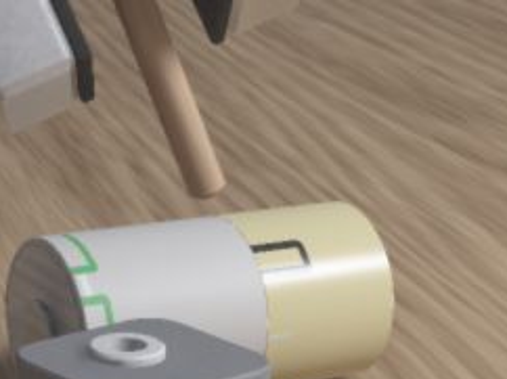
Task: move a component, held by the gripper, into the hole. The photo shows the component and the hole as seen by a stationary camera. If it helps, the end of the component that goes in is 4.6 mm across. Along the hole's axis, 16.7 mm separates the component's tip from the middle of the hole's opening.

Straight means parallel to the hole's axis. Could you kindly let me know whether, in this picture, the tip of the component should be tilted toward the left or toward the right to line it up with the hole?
The tip should be tilted toward the left.
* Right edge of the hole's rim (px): (148, 345)
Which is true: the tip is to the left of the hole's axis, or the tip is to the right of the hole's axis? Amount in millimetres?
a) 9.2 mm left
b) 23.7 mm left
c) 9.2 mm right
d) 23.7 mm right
c
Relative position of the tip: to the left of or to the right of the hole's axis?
Right
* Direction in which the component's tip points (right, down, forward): [0.36, 0.82, 0.45]
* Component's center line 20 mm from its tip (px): (148, 38)
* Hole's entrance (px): (126, 344)
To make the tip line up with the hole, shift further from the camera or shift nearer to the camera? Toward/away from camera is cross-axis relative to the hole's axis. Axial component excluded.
Nearer
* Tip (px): (209, 193)
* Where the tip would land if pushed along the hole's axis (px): (203, 327)
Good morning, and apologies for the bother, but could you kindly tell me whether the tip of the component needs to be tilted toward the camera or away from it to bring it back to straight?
Toward
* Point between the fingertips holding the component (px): (156, 51)
